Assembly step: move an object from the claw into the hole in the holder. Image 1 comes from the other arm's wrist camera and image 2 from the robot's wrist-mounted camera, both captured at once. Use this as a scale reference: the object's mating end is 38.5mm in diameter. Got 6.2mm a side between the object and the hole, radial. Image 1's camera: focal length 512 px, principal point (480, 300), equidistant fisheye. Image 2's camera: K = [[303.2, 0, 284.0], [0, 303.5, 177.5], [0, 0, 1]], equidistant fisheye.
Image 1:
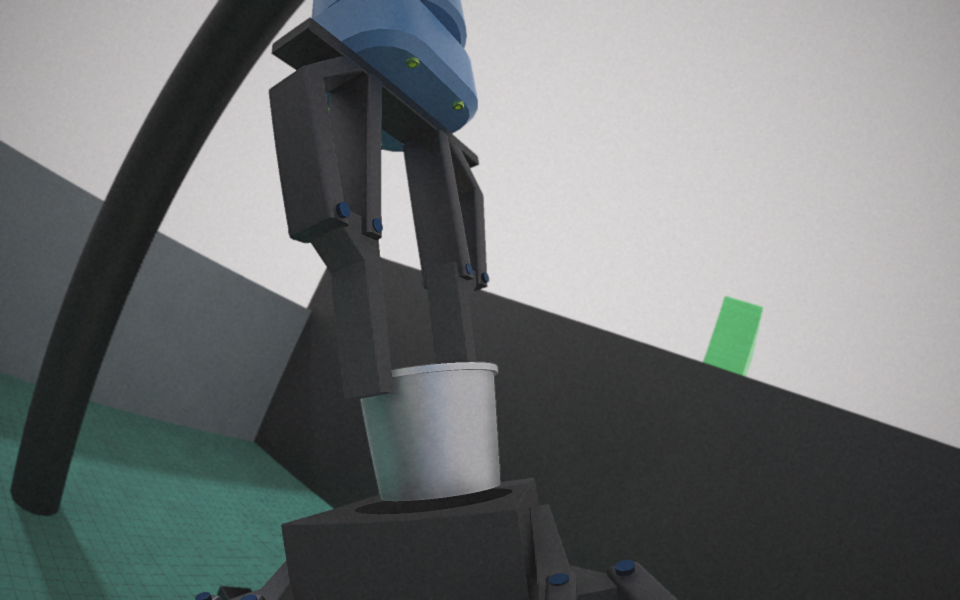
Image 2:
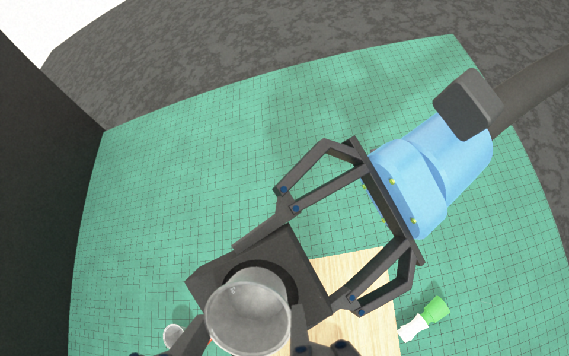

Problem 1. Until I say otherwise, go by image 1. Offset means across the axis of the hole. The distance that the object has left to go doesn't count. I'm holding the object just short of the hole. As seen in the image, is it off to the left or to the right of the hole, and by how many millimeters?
To the right, 2.6 mm

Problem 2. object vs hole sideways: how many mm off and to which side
2.6 mm, right

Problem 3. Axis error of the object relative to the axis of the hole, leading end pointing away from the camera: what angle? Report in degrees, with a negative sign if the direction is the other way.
0

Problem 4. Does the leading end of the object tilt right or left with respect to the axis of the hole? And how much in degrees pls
0°

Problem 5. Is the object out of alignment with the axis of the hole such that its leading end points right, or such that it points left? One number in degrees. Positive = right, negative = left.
0
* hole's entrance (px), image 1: (433, 501)
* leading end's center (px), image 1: (440, 491)
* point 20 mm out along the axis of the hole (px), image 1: (425, 440)
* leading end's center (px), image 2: (256, 294)
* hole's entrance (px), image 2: (259, 296)
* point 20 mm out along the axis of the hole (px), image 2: (255, 309)
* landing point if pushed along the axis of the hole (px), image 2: (256, 293)
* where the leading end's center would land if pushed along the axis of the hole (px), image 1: (441, 500)

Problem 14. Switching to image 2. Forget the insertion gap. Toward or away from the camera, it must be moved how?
Away from the camera

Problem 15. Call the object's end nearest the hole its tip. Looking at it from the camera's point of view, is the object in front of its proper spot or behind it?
front
